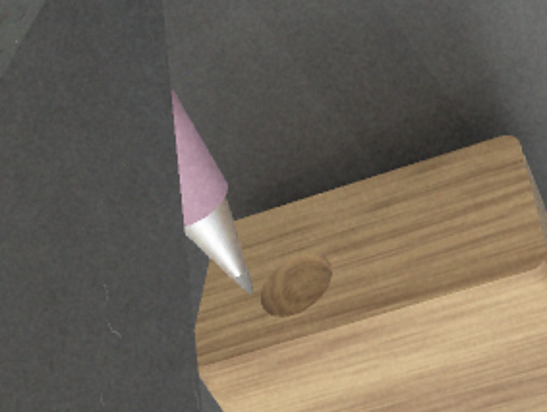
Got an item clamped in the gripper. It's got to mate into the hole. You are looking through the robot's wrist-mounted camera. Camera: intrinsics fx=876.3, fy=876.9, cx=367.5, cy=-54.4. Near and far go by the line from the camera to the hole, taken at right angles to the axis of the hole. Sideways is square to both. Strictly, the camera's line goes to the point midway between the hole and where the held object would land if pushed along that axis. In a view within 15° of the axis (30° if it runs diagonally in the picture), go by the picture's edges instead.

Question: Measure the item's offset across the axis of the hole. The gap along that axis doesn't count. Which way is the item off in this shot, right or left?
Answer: It's off to the left.
